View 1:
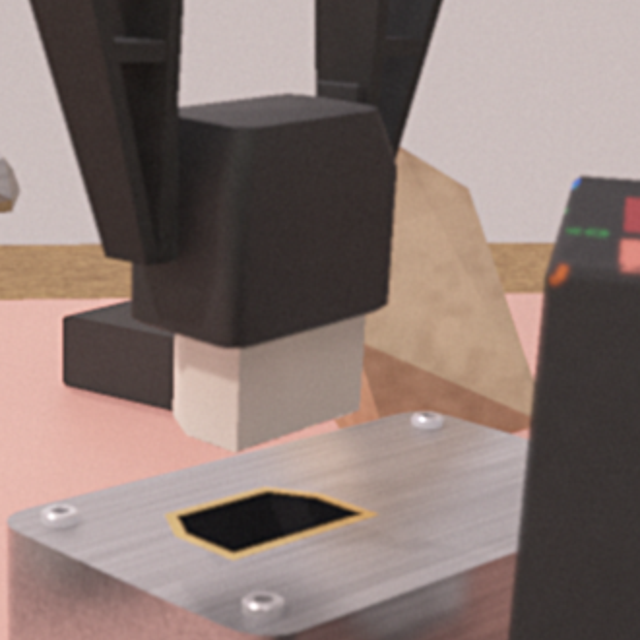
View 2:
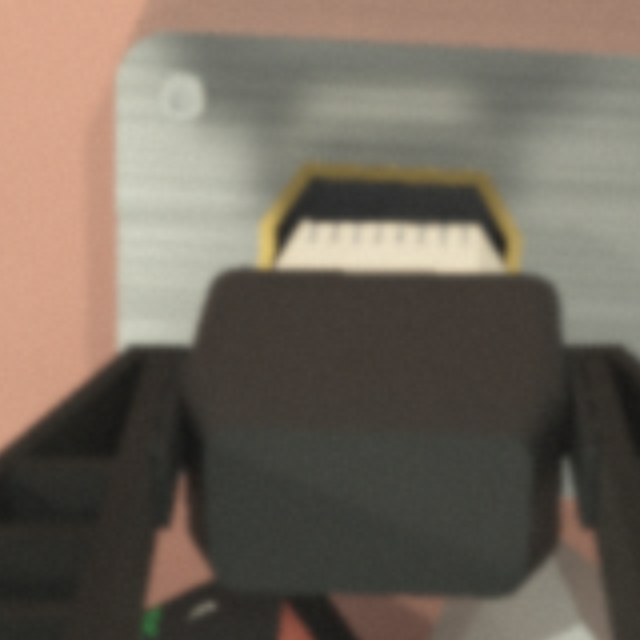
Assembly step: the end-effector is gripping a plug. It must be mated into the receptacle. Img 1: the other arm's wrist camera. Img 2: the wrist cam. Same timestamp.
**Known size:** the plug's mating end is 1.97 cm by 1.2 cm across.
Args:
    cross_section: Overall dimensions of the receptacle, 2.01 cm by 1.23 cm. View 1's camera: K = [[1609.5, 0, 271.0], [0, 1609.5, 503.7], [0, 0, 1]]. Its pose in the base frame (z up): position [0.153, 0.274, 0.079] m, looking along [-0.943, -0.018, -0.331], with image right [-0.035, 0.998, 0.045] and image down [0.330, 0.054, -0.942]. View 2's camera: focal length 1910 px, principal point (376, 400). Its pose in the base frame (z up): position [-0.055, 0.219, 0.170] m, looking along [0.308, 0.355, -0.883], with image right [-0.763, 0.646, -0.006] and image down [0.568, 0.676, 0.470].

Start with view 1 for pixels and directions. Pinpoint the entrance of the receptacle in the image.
(261, 518)
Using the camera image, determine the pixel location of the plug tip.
(258, 417)
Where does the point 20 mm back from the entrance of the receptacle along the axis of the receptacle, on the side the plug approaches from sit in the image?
(269, 340)
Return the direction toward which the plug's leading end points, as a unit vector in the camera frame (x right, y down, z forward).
[-0.04, 0.92, 0.38]
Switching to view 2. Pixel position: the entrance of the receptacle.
(390, 247)
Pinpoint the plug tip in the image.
(390, 291)
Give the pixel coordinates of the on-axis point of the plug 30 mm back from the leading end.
(369, 493)
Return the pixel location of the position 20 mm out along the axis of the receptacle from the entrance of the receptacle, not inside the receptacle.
(390, 351)
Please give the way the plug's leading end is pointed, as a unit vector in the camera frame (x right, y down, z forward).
[0.05, -0.50, 0.87]
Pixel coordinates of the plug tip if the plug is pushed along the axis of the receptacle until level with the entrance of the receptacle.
(390, 236)
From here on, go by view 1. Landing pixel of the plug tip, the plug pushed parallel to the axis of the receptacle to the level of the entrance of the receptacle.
(254, 515)
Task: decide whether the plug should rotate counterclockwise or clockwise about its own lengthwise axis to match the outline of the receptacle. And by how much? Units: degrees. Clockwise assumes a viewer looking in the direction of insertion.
Clockwise, 3 degrees
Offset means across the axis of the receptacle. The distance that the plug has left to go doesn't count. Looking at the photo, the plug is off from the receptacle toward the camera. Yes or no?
No
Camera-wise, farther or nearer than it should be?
Farther
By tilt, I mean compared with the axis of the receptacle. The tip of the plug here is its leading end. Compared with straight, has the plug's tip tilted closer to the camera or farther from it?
Farther from the camera.
